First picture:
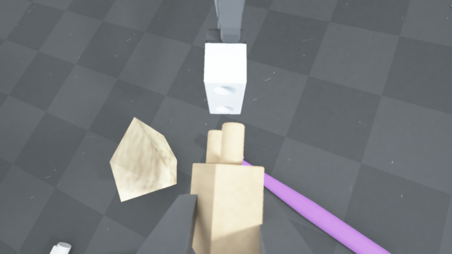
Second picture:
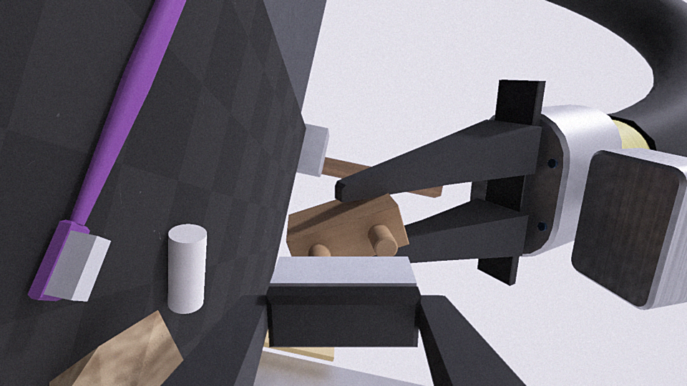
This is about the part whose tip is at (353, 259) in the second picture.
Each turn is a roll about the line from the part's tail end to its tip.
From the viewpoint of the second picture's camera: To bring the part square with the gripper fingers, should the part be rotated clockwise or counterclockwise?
clockwise
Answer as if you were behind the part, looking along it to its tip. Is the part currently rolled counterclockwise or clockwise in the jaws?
clockwise
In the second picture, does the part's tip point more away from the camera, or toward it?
toward
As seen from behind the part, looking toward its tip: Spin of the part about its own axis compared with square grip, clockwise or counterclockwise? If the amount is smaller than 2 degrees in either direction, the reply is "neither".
clockwise
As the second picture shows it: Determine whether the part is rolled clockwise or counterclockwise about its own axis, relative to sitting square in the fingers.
counterclockwise
